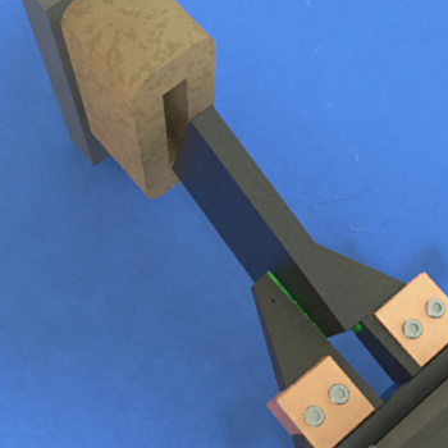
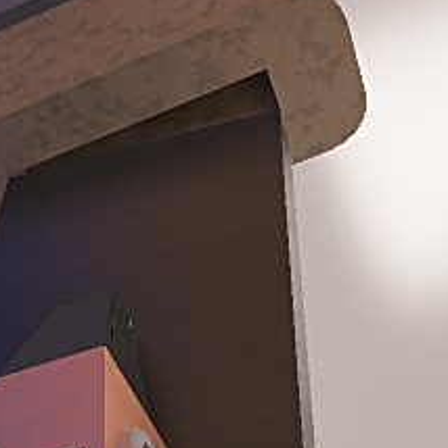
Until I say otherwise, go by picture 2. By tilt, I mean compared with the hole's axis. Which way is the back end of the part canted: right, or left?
It's canted left.
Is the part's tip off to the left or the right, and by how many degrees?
The right, 11°
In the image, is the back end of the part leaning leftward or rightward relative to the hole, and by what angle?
Leftward, 11°
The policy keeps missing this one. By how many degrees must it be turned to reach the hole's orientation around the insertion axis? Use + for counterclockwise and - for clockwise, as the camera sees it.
3°
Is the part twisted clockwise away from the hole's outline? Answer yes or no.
Yes
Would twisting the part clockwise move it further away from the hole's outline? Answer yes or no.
Yes
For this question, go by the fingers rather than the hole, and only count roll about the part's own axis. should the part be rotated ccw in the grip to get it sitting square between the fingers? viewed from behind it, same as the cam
yes
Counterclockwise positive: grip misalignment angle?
-3°
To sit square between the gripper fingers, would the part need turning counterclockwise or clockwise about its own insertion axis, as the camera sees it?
Counterclockwise
